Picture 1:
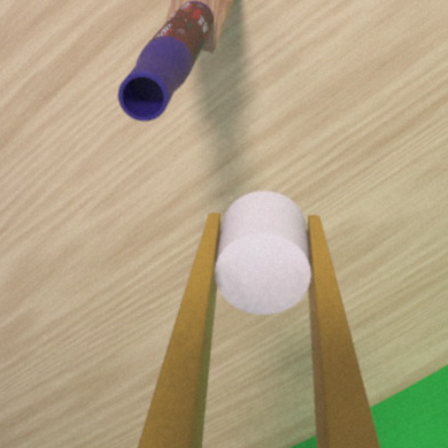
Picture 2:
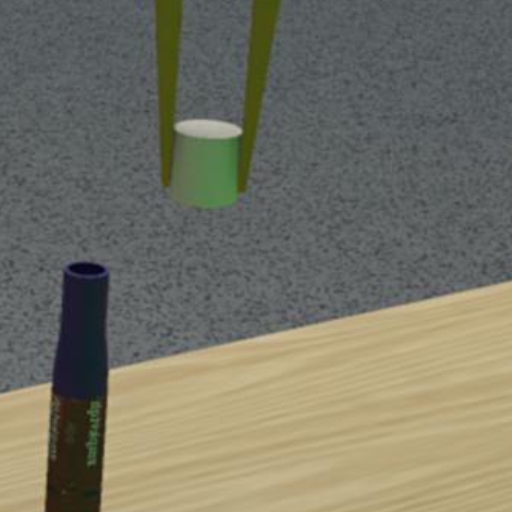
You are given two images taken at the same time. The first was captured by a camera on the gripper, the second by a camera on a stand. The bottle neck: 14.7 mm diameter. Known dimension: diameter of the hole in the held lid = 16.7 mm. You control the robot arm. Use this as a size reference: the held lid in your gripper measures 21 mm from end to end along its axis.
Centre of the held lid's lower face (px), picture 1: (264, 228)
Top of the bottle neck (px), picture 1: (142, 97)
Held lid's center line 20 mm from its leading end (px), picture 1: (262, 272)
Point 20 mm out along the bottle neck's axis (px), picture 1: (127, 121)
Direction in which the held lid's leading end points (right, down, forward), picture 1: [0.01, -0.38, 0.93]
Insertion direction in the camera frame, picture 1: [0.00, -0.41, 0.91]
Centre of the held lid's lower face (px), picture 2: (203, 197)
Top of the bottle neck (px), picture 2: (86, 269)
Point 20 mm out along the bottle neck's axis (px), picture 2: (90, 209)
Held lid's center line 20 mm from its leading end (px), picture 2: (207, 132)
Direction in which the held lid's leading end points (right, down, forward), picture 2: [-0.05, 0.96, 0.26]
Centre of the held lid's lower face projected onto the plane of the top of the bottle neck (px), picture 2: (195, 304)
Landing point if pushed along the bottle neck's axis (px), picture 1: (265, 169)
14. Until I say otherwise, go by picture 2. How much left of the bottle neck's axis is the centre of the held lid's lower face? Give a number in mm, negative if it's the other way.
-34.0
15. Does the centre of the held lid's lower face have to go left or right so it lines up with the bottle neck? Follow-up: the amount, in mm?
Left, 34.0 mm
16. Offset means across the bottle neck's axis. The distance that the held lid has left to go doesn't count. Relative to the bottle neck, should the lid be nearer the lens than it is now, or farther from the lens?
Farther
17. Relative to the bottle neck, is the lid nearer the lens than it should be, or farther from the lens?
Nearer
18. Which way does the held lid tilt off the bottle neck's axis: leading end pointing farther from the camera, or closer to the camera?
Closer
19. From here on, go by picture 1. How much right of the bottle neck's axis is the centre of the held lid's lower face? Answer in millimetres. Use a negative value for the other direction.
39.5
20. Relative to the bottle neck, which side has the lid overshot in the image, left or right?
Right
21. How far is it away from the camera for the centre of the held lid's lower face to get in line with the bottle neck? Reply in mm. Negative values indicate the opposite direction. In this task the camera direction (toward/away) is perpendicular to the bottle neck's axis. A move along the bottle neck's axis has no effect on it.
-11.3
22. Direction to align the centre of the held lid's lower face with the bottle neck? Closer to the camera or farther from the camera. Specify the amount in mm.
Closer, 11.3 mm
